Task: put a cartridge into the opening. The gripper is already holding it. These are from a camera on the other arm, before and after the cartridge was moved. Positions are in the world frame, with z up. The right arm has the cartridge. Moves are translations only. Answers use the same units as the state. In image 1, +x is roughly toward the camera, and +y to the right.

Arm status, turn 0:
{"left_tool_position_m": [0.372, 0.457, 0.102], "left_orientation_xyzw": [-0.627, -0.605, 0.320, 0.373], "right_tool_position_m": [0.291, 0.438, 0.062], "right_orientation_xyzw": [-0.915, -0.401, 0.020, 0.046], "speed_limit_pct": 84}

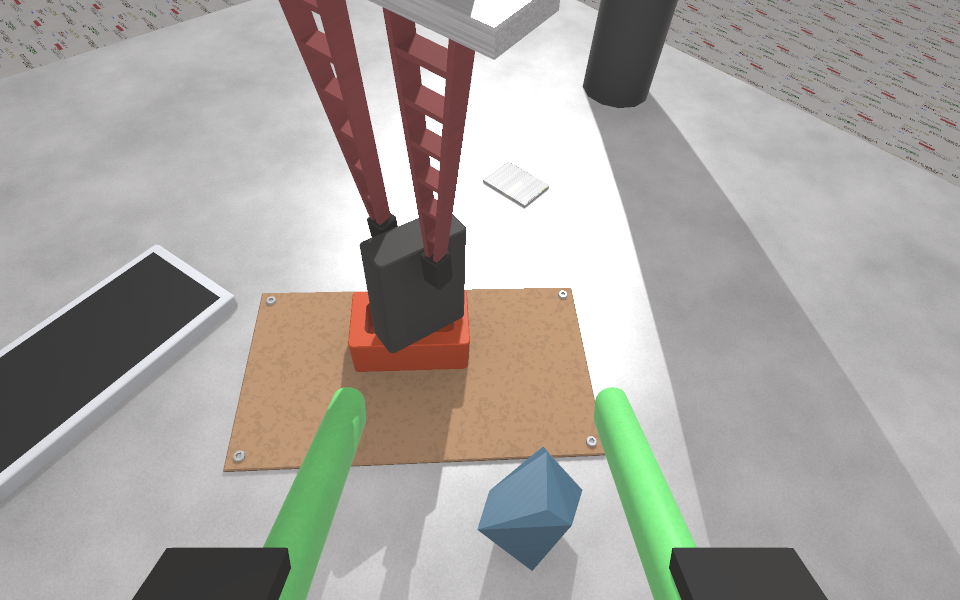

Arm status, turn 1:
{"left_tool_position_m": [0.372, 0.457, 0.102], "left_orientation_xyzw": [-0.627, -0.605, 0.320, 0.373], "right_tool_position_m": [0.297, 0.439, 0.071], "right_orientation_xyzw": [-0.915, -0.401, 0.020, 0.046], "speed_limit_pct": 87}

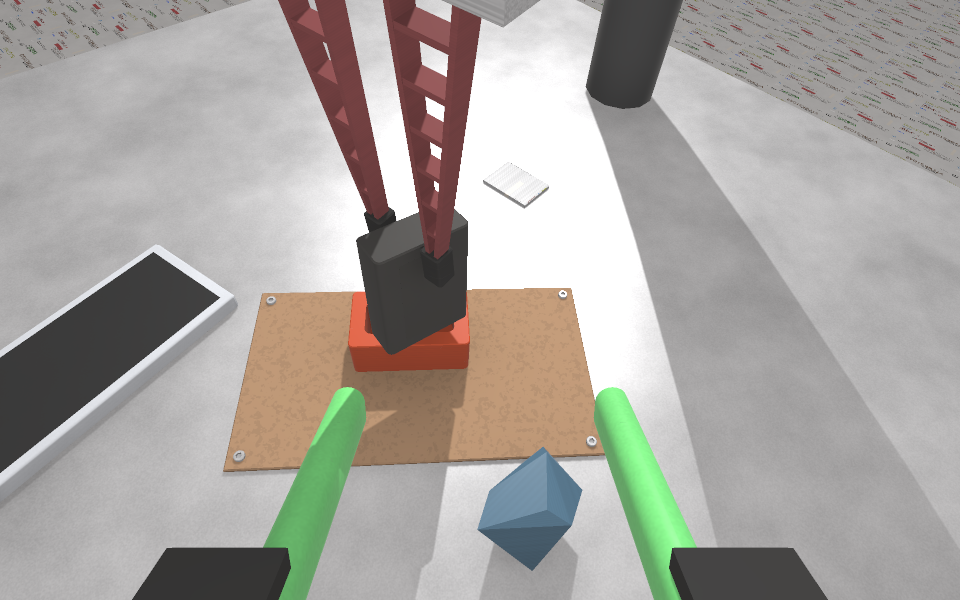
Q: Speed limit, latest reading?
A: 87%

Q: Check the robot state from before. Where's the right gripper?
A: [0.297, 0.439, 0.071]

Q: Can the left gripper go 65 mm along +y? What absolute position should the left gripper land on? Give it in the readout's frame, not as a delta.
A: [0.372, 0.522, 0.102]
